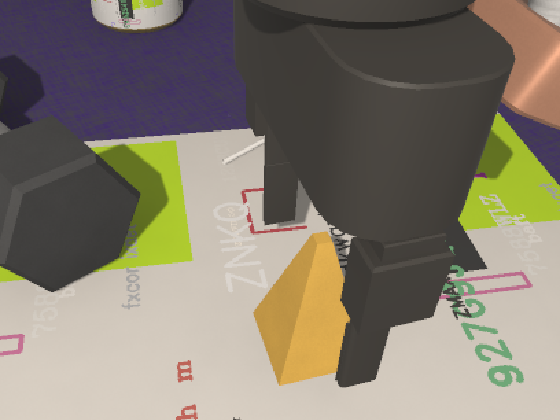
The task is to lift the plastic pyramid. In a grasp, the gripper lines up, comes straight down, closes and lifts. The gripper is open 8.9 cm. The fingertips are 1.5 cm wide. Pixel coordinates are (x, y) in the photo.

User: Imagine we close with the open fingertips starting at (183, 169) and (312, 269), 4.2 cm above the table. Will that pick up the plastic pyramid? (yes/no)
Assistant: no
